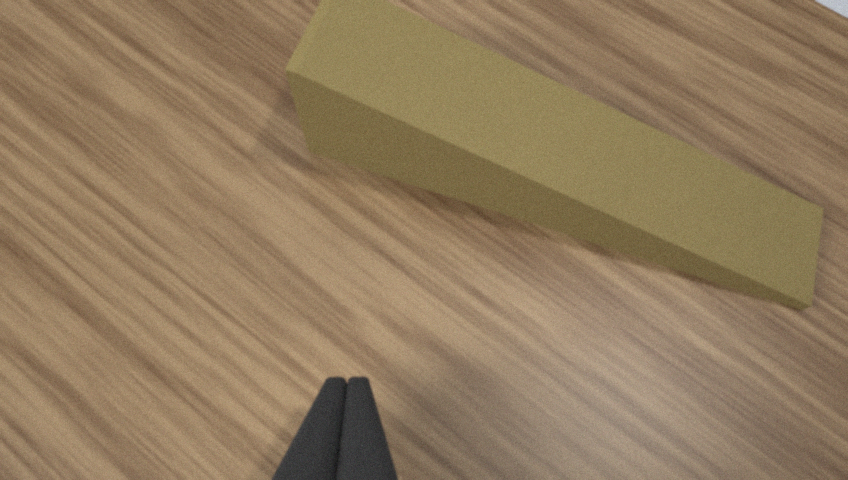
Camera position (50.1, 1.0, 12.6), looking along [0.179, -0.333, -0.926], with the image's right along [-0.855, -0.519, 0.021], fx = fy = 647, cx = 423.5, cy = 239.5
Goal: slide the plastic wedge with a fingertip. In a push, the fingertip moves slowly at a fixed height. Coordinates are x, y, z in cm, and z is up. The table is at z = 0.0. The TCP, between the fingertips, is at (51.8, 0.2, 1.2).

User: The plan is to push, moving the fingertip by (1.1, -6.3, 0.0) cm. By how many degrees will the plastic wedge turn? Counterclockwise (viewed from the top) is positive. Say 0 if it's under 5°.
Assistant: -15
